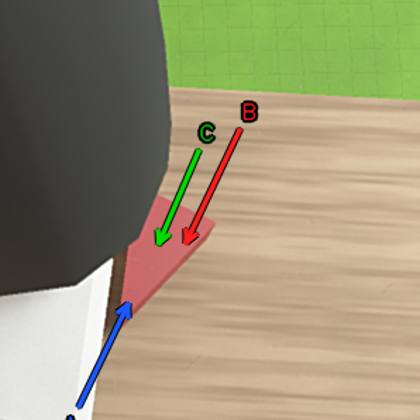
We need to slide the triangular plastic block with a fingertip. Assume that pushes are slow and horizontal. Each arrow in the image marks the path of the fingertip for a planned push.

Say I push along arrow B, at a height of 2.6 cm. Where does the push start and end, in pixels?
From [239, 129] to [186, 242]

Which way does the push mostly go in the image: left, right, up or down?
down

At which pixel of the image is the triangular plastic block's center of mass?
[154, 251]

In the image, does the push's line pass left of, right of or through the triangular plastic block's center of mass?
Right of it

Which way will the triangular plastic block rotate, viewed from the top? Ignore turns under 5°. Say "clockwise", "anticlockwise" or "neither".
clockwise
